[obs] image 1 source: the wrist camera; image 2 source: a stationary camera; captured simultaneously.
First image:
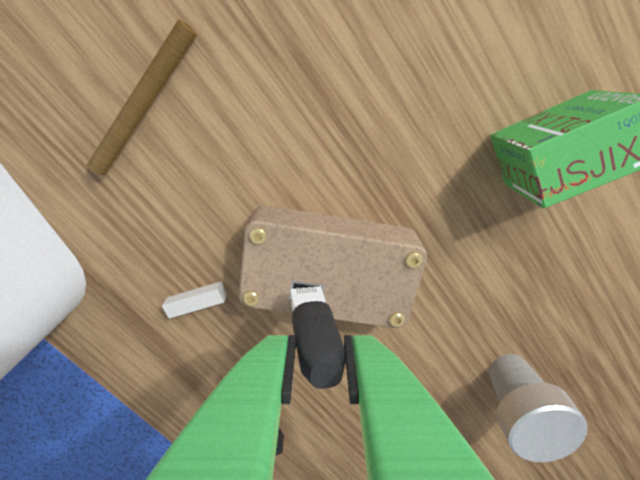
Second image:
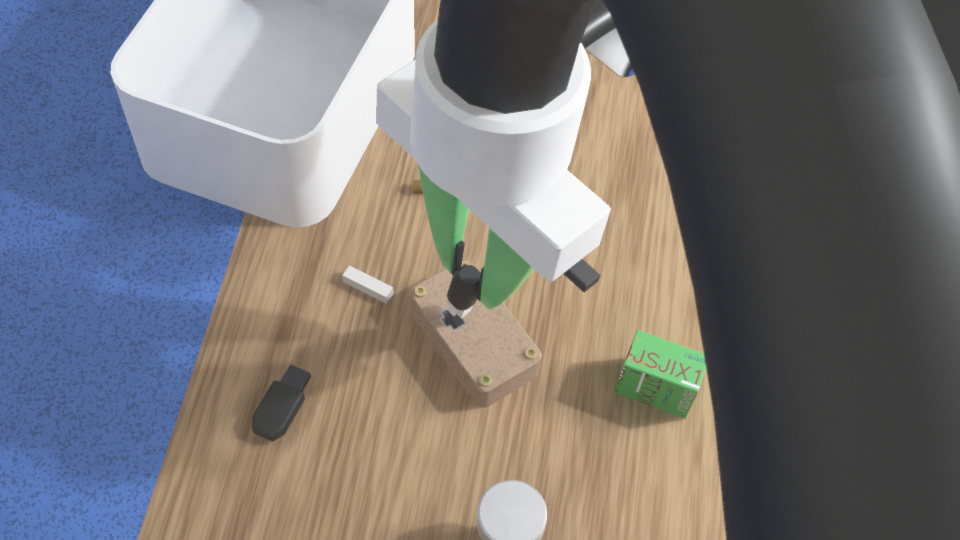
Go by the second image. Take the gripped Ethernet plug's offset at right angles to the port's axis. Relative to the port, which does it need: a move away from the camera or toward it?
toward
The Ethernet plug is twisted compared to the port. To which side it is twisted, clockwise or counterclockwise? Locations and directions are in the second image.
Counterclockwise
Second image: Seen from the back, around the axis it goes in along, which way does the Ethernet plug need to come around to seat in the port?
Clockwise
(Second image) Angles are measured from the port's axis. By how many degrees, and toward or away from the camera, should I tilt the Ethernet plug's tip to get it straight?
8.3 degrees, toward the camera.
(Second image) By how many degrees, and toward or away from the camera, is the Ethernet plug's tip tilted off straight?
8.3 degrees, away from the camera.
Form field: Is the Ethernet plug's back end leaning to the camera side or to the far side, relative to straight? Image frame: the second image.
The back end leans 8.3° to the camera side.
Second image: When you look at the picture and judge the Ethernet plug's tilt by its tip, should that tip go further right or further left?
The tip should go further right.
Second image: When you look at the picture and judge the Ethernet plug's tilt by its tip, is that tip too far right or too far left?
The tip is too far left.
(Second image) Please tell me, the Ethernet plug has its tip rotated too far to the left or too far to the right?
Too far to the left.
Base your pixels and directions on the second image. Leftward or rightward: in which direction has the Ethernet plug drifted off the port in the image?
Rightward
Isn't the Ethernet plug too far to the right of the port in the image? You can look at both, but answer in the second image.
Yes
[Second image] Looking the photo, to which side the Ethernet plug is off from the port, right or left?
Right
